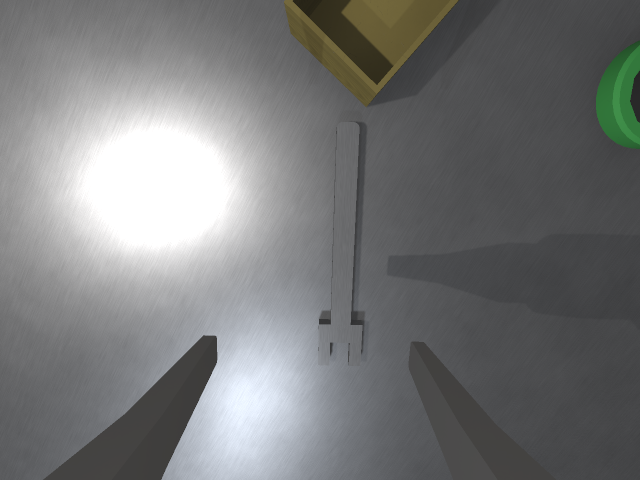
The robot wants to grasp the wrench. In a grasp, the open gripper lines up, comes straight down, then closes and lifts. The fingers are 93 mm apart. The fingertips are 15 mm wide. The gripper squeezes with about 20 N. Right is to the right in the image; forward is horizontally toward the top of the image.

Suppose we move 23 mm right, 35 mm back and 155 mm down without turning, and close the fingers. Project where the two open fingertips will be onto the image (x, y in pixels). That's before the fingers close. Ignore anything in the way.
[292, 294] and [389, 297]

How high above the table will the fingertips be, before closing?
5 mm

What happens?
It's held firmly, and lifts cleanly.
